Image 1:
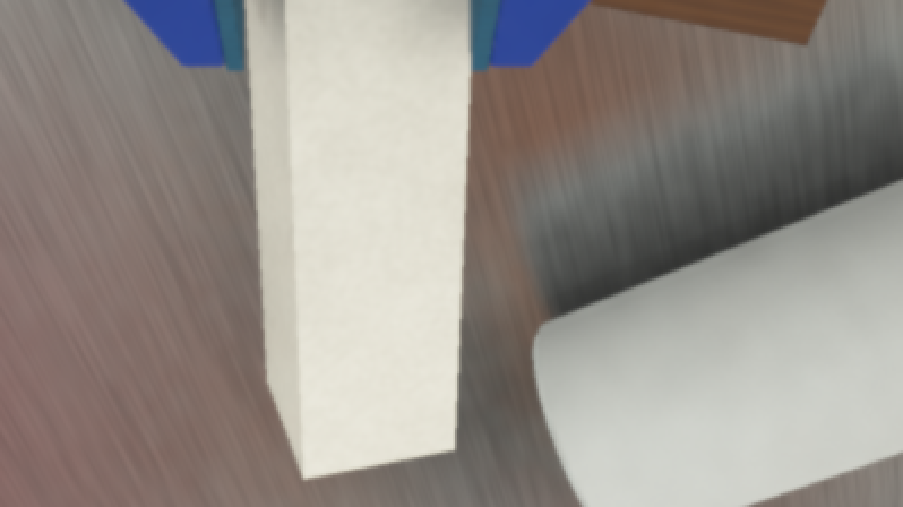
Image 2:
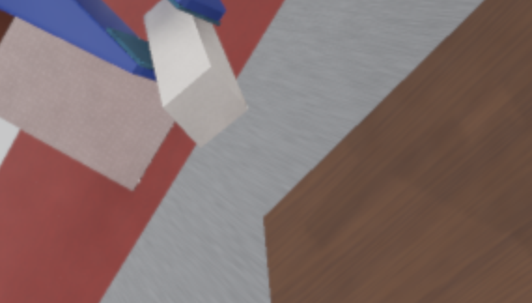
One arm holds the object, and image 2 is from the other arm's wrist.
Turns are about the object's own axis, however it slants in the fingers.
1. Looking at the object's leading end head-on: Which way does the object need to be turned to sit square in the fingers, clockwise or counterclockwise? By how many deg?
counterclockwise, 16°
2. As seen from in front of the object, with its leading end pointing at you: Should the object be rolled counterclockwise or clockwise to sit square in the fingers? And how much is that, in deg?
counterclockwise, 16°
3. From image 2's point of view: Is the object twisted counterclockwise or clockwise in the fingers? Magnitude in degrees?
clockwise, 16°
